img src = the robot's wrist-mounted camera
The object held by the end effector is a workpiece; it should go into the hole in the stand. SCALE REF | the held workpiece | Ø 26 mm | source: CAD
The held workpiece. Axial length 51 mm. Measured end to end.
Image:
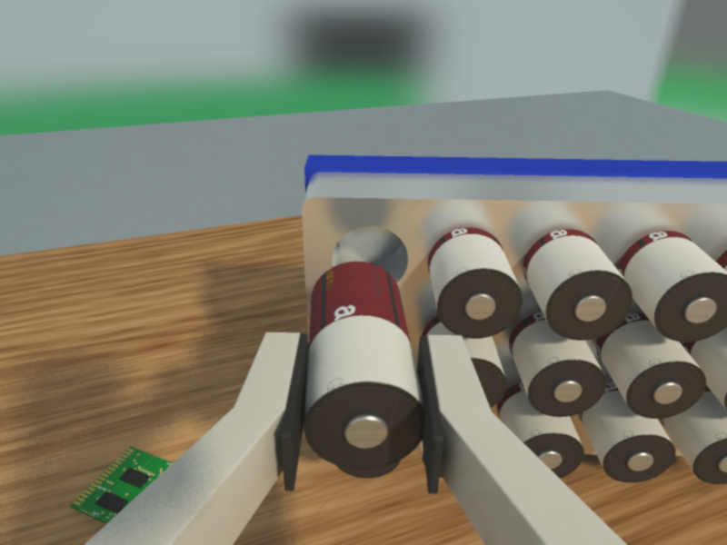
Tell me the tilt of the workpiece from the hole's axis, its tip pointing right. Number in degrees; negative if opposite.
-4
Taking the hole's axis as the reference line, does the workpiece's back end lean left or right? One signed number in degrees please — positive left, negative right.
-4
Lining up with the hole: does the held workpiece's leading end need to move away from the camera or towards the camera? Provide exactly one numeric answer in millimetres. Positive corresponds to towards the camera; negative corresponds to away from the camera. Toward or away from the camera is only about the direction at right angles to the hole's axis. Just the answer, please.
-5
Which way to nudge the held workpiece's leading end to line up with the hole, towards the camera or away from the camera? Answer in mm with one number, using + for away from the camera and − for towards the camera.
5
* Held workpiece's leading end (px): [355, 299]
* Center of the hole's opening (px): [370, 260]
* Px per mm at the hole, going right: 2.9
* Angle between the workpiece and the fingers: 4 deg
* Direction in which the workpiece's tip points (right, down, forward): [-0.06, -0.50, 0.86]
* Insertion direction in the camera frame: [0.01, -0.50, 0.87]
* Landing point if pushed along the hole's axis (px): [357, 246]
